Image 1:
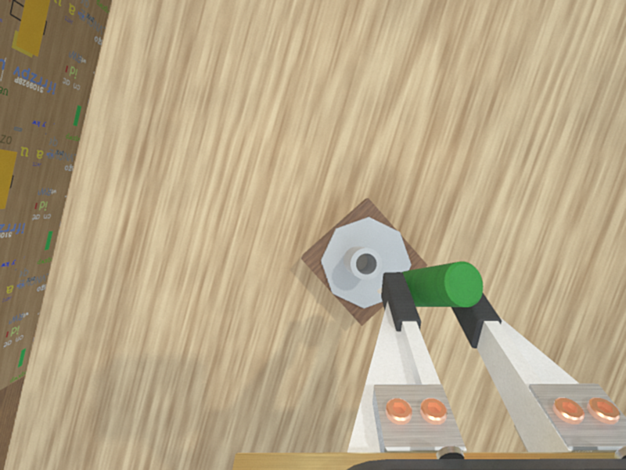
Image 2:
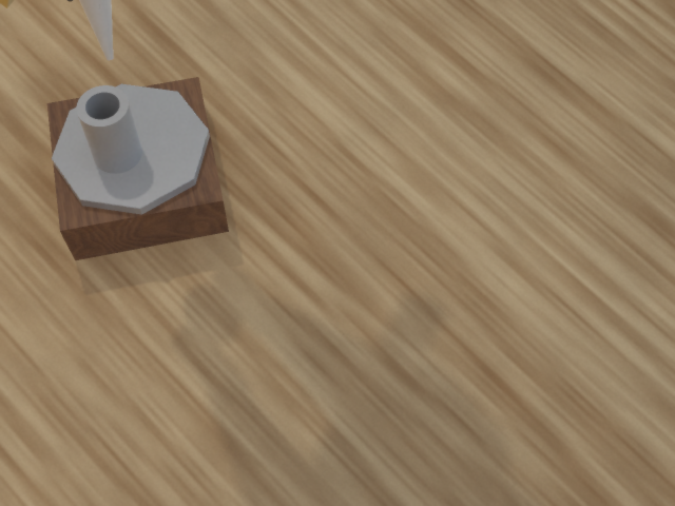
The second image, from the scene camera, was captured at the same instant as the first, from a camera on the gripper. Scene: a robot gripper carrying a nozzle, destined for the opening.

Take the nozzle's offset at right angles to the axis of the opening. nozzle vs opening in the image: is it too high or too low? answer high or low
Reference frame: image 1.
low

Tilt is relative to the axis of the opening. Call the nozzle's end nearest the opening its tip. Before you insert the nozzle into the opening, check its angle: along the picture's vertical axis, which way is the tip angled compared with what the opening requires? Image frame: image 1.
Down

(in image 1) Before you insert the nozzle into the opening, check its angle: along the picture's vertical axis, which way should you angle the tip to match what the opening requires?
Up

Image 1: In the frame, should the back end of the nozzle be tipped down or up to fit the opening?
down

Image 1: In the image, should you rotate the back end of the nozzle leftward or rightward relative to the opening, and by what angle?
Leftward, 13°

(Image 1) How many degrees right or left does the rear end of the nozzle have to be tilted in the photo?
13° left.
